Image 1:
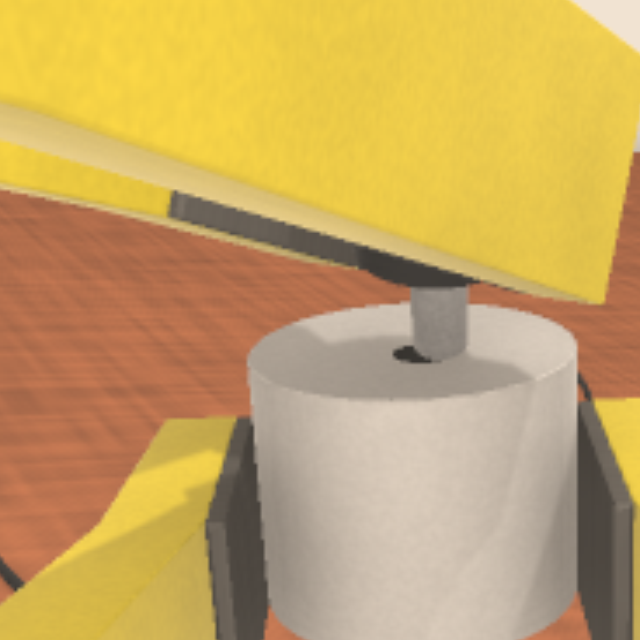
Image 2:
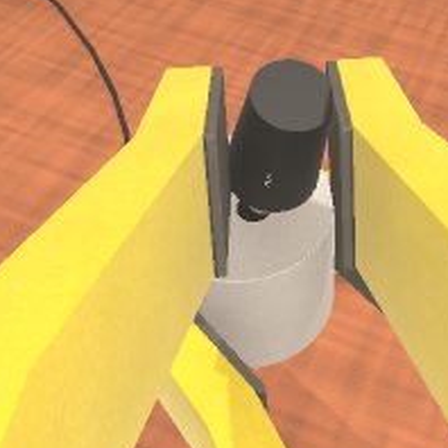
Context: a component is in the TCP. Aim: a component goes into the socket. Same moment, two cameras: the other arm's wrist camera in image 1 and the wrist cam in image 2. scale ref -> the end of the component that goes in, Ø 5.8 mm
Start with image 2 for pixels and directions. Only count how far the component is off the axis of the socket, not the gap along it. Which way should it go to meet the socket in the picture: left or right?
Left

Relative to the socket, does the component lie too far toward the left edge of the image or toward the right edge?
It lies too far toward the right edge.

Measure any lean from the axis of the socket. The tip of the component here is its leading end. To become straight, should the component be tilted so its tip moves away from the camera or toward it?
It should be tilted so its tip moves toward the camera.

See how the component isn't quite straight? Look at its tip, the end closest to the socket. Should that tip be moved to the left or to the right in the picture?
Right

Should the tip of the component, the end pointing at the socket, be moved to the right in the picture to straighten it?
Yes

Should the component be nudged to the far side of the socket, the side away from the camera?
No

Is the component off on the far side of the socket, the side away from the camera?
Yes
